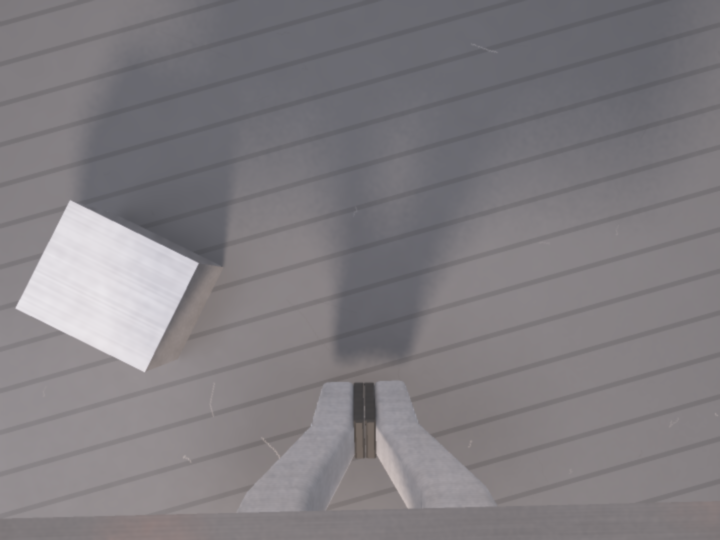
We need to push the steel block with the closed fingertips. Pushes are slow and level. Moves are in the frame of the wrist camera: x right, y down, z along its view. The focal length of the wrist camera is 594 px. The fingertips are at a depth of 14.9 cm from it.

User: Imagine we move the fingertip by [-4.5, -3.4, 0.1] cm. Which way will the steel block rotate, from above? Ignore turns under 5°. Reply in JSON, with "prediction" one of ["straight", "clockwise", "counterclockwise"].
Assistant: {"prediction": "counterclockwise"}

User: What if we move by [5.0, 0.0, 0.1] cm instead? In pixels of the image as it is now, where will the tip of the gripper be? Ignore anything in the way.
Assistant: [564, 399]

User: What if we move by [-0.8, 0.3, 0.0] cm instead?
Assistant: [333, 411]

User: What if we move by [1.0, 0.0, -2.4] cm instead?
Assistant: [412, 425]
